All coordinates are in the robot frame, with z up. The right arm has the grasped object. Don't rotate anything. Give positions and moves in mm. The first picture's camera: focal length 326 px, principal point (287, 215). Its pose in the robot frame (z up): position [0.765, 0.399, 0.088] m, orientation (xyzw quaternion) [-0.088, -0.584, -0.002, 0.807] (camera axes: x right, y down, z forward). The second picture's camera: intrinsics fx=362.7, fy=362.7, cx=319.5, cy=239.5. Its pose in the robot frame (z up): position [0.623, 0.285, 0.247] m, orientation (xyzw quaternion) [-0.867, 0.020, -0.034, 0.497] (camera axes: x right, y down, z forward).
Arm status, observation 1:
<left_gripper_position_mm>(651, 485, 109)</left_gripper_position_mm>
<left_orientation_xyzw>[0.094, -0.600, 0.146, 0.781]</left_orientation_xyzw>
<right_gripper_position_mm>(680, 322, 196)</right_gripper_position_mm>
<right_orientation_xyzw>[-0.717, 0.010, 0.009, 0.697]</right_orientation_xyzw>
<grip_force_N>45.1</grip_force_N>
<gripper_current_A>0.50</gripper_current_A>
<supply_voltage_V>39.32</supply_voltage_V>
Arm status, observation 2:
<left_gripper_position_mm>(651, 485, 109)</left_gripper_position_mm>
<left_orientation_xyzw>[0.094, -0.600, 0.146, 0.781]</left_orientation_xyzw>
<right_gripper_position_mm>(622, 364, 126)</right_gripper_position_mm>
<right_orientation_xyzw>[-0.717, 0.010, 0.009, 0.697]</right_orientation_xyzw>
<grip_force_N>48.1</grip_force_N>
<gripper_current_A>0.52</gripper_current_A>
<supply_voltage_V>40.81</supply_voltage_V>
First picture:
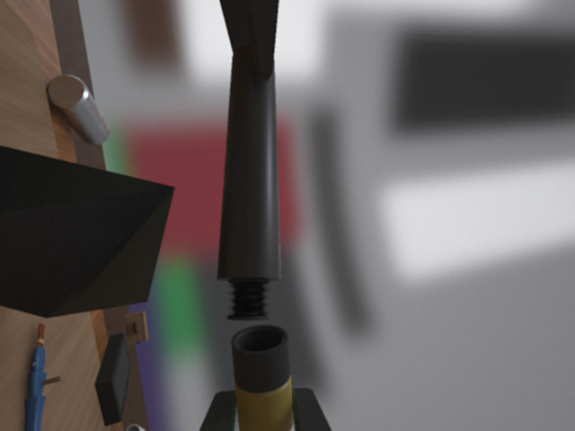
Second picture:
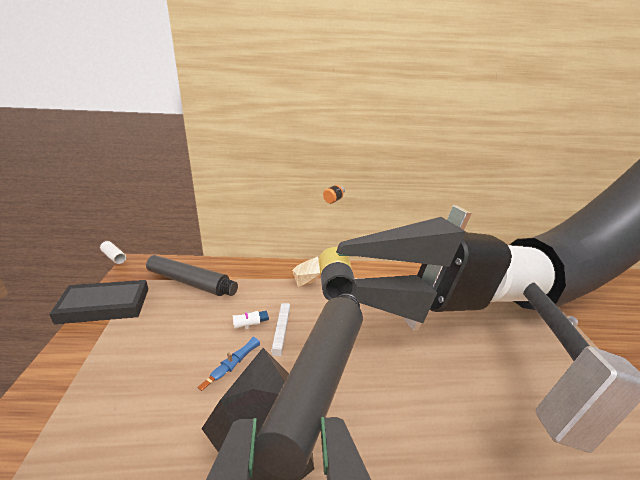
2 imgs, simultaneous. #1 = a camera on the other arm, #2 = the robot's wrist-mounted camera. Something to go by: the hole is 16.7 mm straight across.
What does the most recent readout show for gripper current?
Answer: 0.52 A
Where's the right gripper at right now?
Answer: (622, 364, 126)
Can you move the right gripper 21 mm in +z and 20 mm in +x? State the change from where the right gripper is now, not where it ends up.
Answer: (20, 0, 21)
